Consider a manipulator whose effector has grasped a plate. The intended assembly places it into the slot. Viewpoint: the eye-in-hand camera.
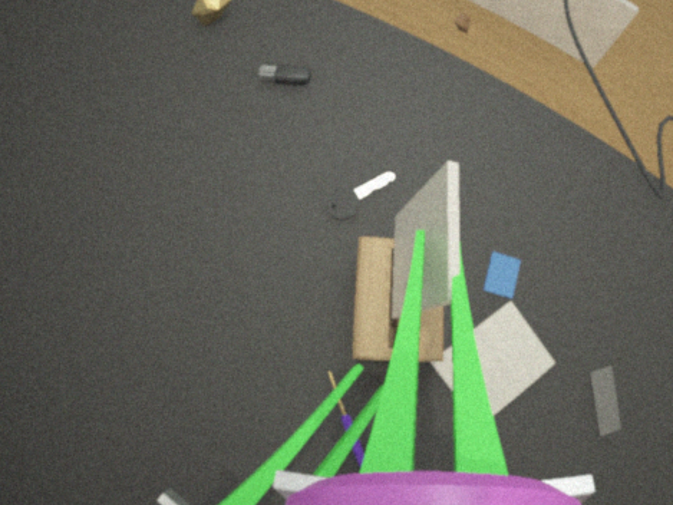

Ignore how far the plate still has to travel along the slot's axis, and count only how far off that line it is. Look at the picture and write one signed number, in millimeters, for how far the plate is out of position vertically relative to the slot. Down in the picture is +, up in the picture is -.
-17.1 mm
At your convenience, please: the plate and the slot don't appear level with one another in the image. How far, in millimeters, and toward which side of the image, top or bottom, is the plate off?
Toward the top, 17.1 mm
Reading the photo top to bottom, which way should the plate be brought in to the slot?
Toward the bottom
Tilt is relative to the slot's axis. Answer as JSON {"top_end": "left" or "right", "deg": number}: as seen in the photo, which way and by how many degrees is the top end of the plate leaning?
{"top_end": "right", "deg": 12}
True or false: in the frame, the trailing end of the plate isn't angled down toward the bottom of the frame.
True
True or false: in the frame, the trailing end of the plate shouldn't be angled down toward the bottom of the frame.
False
